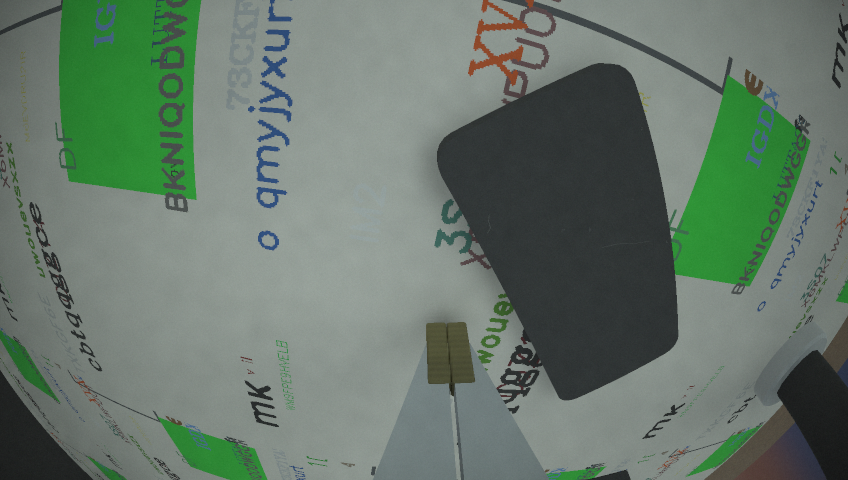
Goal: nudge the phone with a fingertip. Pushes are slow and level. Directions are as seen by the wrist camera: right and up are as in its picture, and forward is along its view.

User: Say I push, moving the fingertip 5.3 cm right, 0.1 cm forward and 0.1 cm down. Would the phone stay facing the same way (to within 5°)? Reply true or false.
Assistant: false

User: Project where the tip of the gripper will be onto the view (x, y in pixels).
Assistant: (565, 327)
